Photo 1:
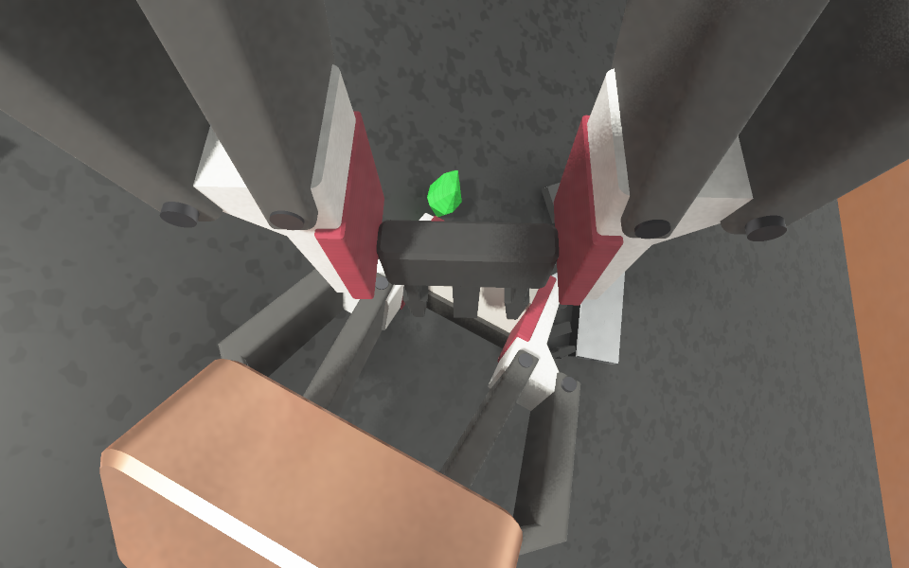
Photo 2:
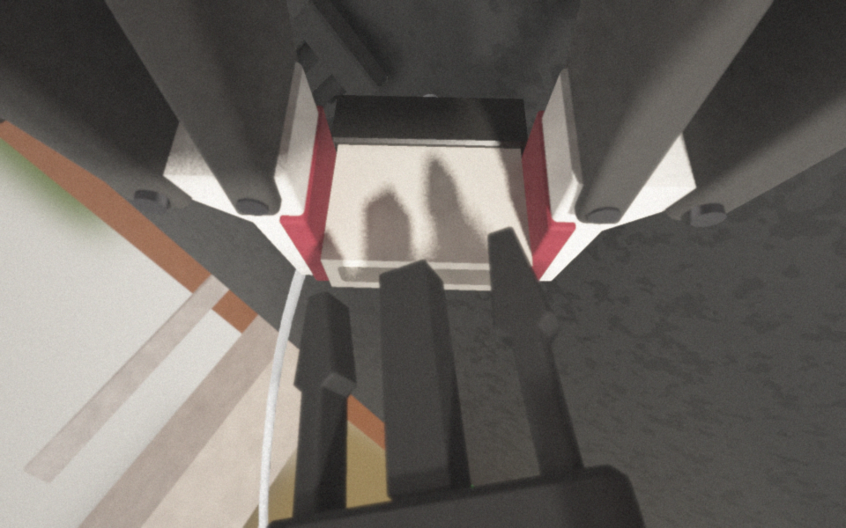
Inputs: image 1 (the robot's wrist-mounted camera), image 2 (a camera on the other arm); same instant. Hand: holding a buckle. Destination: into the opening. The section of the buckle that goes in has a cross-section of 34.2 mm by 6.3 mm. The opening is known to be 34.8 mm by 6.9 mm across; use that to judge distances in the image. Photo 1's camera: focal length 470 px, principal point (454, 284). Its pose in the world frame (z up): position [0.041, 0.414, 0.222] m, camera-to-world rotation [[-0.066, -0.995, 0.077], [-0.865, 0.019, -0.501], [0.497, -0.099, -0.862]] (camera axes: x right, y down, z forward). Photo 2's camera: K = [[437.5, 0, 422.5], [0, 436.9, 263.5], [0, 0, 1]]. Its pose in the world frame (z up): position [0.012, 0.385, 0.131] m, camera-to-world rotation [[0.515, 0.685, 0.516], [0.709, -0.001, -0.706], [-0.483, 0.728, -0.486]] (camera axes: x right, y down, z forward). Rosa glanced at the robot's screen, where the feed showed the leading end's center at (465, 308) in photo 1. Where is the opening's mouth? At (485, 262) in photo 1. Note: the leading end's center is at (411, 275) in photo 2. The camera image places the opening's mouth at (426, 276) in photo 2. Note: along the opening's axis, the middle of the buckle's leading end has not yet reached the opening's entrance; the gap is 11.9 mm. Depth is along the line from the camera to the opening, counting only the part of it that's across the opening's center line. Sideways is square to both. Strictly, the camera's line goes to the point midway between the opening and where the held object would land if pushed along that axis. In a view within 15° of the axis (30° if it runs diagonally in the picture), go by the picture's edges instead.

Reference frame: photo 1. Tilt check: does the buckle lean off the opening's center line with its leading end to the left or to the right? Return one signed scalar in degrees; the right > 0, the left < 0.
7
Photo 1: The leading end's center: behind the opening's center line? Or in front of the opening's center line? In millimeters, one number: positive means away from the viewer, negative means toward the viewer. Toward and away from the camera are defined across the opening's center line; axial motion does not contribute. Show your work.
Photo 1: leading end at (465, 308), opening at (485, 262)
Photo 2: leading end at (411, 275), opening at (426, 276)
Let g be the gap along the axis, d the offset away from photo 1's camera, and s the offset to the right in photo 1
s ≈ 0.0 mm
In photo 1 it looks -14.8 mm out along the axis: 0.51 g + 0.86 d = -14.8
In photo 2 it looks -0.1 mm out along the axis: 0.9 g + 0.44 d + 0.04 s = -0.1
Solving: g = 11.7 mm, d = -24.1 mm
Answer: -24.1
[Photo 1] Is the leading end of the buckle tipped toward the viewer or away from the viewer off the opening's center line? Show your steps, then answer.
Leading end at (465, 308)
30 mm back along its center line: (466, 266)
If it were straight, that would be at (486, 259)
The difference has a component of 13.1 px toward the viewer
At about 3.64 px/mm, that's 13.1 / 3.64 = 3.6 mm
Its rear end leans asin(3.6 / 30) = 7° that way, so its leading end points away from the viewer
Answer: Away
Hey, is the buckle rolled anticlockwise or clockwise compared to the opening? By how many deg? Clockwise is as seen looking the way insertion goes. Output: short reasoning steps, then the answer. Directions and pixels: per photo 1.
Across its leading end, its midline runs from (413, 306) to (517, 309)
Matched to the opening, that would run from (420, 286) to (513, 330)
So it's rolled about 25° anticlockwise
Answer: Anticlockwise, 25 degrees
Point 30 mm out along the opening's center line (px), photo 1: (507, 212)
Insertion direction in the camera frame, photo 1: [-0.15, 0.43, 0.89]
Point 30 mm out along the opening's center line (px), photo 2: (422, 435)
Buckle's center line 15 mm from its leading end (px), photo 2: (420, 379)
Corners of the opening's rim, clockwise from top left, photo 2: (336, 266), (516, 270), (509, 285), (342, 281)
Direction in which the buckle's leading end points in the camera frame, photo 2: [-0.09, -0.81, 0.58]
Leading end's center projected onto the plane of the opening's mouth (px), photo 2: (414, 205)
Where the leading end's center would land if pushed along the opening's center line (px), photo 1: (459, 322)
